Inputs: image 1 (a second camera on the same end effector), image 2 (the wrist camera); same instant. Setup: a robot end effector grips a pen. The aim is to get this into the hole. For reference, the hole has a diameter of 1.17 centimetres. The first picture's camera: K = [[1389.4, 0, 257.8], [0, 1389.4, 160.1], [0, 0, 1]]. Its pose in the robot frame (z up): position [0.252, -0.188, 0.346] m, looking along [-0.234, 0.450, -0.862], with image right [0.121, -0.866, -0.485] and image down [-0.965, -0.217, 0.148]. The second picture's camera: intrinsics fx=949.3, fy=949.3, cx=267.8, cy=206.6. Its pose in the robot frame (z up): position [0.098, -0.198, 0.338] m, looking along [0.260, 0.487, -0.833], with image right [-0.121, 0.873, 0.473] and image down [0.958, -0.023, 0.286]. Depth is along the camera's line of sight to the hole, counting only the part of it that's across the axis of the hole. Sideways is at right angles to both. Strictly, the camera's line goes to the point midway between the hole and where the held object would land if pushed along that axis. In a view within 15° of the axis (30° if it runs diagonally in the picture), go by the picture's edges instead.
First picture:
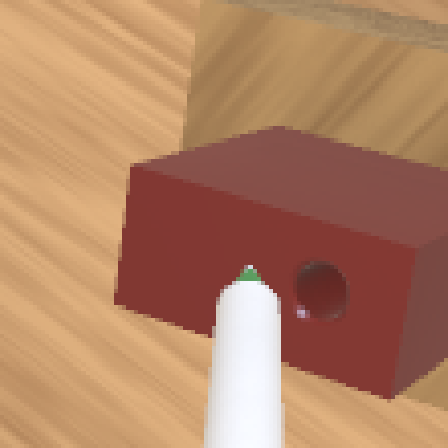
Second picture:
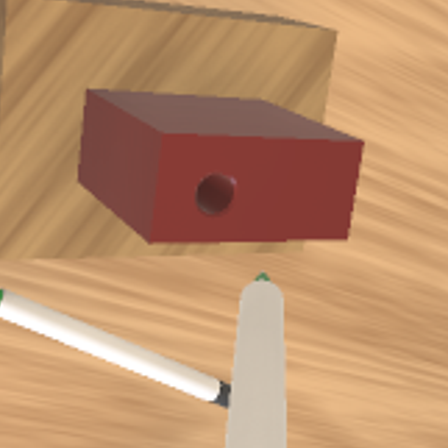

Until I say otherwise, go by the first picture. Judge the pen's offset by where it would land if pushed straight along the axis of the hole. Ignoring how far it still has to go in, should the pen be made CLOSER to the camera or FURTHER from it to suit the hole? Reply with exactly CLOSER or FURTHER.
FURTHER

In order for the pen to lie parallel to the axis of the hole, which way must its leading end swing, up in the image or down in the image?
down

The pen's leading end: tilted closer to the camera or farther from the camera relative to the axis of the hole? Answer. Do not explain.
farther

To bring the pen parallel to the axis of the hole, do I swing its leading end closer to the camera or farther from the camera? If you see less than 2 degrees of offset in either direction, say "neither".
closer

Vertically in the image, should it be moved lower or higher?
Lower

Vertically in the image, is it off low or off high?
High
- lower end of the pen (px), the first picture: (249, 267)
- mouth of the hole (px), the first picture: (319, 292)
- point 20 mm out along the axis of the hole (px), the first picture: (270, 317)
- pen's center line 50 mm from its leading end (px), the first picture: (245, 383)
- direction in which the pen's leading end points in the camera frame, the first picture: [0.01, -0.25, 0.97]
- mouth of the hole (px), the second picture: (216, 194)
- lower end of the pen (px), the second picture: (262, 272)
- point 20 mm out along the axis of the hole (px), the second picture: (249, 215)
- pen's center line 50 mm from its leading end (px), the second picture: (259, 349)
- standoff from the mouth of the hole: 30.5 mm
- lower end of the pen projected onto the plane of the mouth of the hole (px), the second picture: (212, 235)
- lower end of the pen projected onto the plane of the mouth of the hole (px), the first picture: (327, 234)
